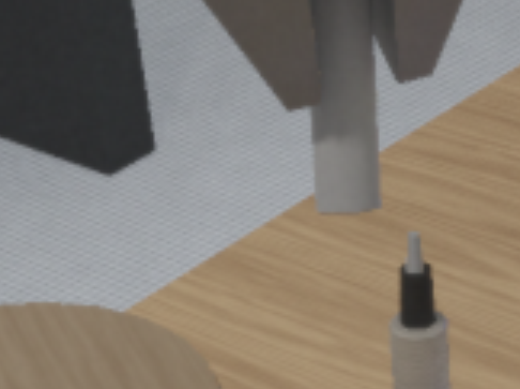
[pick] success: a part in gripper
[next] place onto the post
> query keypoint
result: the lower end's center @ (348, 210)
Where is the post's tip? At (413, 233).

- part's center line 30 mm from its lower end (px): (339, 33)
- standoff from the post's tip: 2.9 mm
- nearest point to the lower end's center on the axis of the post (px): (412, 219)
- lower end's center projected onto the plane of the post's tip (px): (350, 224)
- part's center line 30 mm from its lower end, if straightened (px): (335, 48)
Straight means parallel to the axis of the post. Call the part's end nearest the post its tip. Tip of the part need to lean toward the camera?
No
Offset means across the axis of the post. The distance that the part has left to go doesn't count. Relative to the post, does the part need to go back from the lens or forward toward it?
Forward toward the lens, 5.3 mm.
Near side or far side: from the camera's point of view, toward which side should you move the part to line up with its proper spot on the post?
Near side
